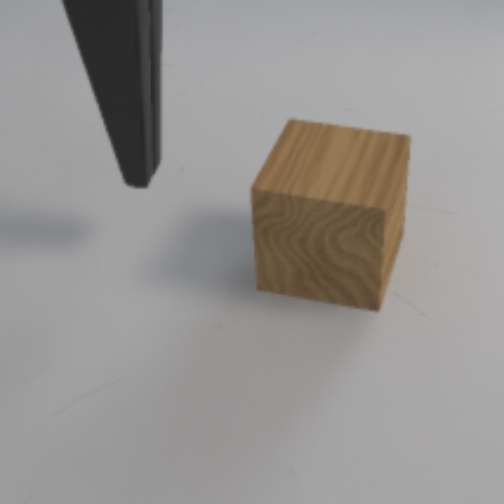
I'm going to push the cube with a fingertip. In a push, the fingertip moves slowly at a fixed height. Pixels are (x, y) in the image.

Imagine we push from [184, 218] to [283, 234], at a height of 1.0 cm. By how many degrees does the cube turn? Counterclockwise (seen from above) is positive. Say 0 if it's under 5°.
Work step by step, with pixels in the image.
In the image, it goes mostly right.
The center of mass is at [333, 213]. Projected to the push's height, it's at [333, 226].
The push's line passes below the center of mass.
Pushing right, below the center of mass, turns it counterclockwise.
Answer: 7
